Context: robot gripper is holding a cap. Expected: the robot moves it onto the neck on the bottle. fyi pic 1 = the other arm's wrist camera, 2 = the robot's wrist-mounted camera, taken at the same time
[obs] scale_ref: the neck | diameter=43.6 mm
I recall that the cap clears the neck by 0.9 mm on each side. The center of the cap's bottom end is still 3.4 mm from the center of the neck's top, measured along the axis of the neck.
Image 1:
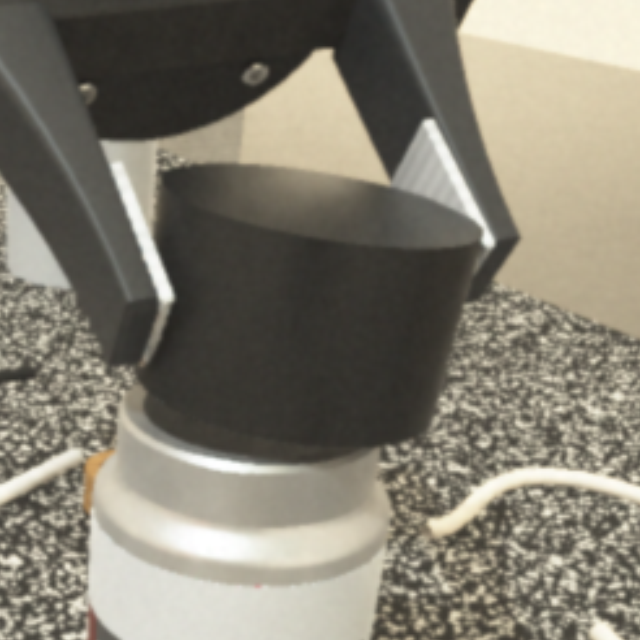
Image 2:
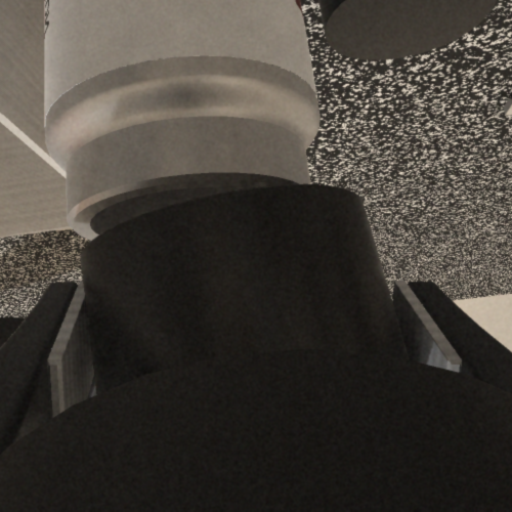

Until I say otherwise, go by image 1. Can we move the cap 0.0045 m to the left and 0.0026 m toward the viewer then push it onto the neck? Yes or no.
No. Swing the cap's tail end 4.6 deg to the left and 2.8 deg toward the viewer, pivoting on its leading end. Then make that move, and guide it straight on.
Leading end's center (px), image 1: [281, 388]
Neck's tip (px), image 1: [250, 410]
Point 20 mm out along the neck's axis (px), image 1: [264, 292]
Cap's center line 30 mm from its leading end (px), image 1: [320, 203]
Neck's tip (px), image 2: [191, 219]
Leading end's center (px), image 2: [222, 235]
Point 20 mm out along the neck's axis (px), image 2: [201, 335]
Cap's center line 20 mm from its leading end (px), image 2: [246, 351]
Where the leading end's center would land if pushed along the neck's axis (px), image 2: [220, 216]
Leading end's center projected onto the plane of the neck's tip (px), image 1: [279, 407]
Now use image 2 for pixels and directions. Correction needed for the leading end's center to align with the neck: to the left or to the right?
Left
